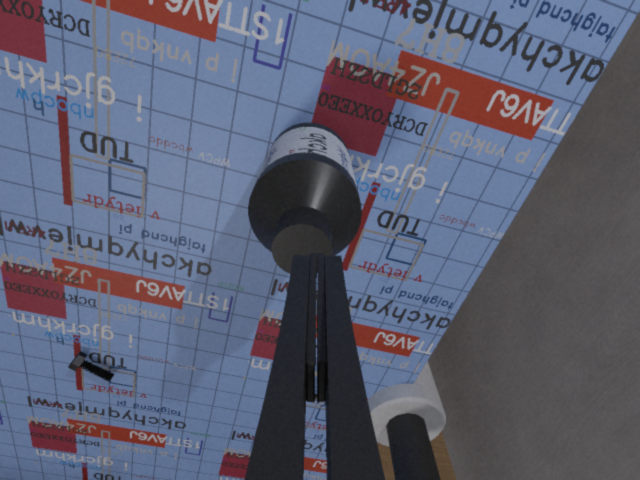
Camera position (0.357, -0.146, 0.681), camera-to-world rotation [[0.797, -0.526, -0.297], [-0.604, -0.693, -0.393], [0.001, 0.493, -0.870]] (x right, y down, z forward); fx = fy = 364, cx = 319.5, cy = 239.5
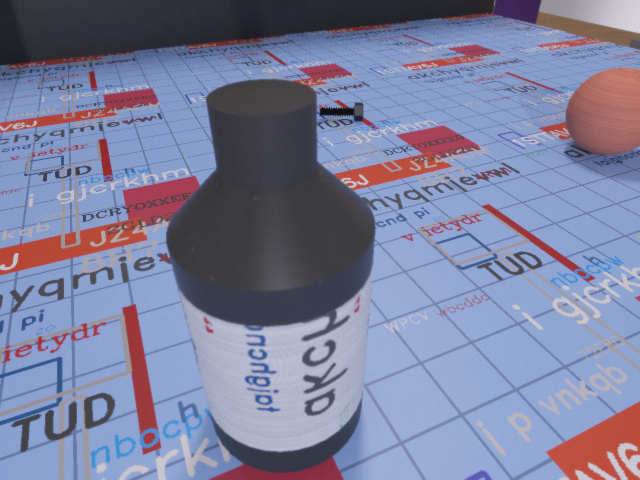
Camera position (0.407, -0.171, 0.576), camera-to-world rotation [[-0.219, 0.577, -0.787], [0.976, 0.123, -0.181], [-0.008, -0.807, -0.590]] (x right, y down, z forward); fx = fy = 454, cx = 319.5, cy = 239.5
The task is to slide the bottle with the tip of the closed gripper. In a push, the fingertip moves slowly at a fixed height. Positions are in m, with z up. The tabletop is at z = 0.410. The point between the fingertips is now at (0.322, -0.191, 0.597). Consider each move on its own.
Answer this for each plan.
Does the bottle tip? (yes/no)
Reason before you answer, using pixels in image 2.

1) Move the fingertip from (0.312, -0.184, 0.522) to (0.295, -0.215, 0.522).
Center of mass: (279, 308)
Path: (355, 189) to (253, 148)
The push is 0.112 m up, and the edge of the base is 0.031 m past the center of mass.
Tipping takes table friction over about 0.3, and most tables have more.
Answer: yes

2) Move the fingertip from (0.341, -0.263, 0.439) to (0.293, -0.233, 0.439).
Center of mass: (279, 308)
Path: (94, 425) to (231, 333)
The push is 0.029 m up, and the edge of the base is 0.031 m past the center of mass.
Tipping takes table friction over about 1.1, and most tables have less.
Answer: no

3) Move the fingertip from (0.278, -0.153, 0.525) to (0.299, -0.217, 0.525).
Center of mass: (279, 308)
Path: (483, 132) to (242, 144)
The push is 0.115 m up, and the edge of the base is 0.031 m past the center of mass.
Tipping takes table friction over about 0.3, and most tables have more.
Answer: yes

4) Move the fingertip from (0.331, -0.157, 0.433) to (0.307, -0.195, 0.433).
Center of mass: (279, 308)
Path: (419, 476) to (317, 390)
The push is 0.023 m up, and the edge of the base is 0.031 m past the center of mass.
Tipping takes table friction over about 1.3, and most tables have less.
Answer: no
